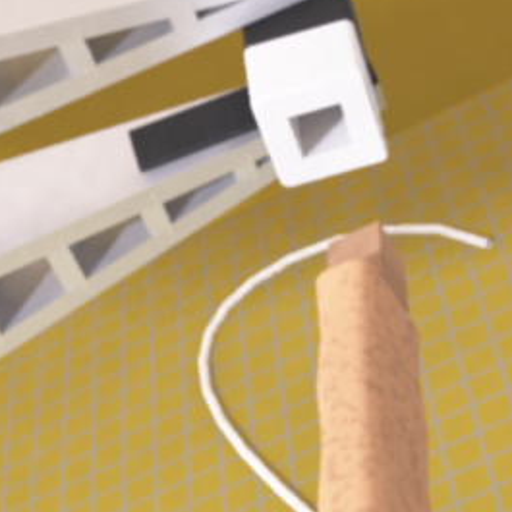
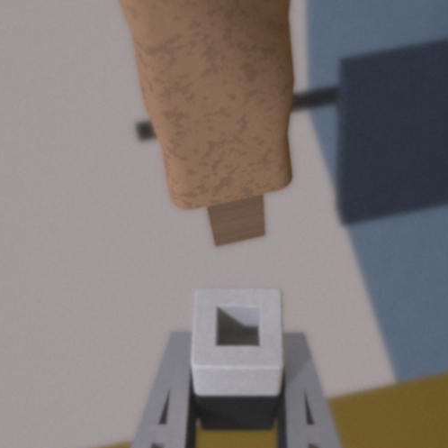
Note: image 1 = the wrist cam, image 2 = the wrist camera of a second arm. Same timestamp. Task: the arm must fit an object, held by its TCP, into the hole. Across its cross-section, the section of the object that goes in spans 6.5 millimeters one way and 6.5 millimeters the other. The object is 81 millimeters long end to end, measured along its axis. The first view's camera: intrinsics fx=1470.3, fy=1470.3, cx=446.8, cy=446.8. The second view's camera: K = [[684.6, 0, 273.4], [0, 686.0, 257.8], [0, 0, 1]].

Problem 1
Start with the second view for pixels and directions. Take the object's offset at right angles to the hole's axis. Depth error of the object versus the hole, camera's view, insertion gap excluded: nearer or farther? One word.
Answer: farther
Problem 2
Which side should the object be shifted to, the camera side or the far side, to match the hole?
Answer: The camera side, 2.6 mm.
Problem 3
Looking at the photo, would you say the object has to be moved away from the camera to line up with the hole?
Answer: No
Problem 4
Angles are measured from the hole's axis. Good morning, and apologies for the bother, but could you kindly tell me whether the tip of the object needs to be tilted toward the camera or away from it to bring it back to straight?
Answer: Toward
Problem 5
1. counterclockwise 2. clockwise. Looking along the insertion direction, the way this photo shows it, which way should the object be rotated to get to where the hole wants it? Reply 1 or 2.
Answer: 2
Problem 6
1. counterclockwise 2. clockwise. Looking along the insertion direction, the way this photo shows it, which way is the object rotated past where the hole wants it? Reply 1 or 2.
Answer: 1
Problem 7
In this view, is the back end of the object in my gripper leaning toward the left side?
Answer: Yes
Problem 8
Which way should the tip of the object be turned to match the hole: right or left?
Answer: Left
